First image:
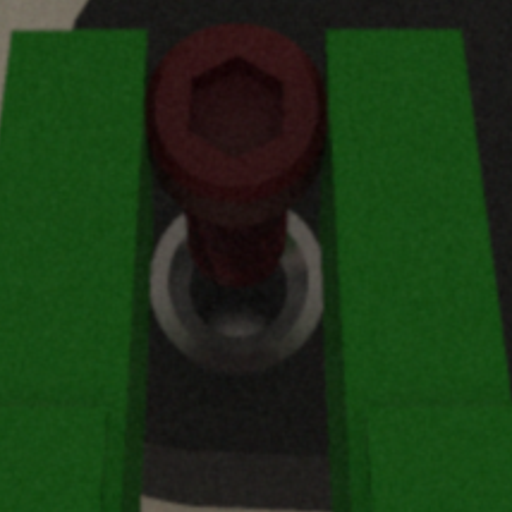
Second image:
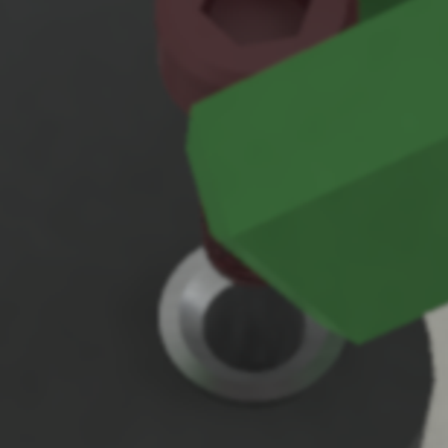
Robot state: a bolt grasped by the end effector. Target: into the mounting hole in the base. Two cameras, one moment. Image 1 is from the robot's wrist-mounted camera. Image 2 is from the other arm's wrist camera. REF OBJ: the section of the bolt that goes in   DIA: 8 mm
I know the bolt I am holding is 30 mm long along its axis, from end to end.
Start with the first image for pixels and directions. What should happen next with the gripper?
It's lined up and straight, so guide it straight in.
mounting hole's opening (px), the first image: (238, 280)
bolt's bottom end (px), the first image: (237, 239)
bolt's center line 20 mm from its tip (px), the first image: (236, 157)
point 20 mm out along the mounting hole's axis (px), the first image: (238, 209)
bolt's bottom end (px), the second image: (255, 242)
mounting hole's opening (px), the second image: (254, 315)
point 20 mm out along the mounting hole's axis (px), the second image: (255, 185)
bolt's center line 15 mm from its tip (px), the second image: (256, 134)
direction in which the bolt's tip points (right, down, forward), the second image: [-0.01, 0.46, 0.89]
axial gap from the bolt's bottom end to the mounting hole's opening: 12.0 mm
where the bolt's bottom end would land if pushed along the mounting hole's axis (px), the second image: (254, 316)
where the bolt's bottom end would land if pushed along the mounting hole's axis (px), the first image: (237, 280)
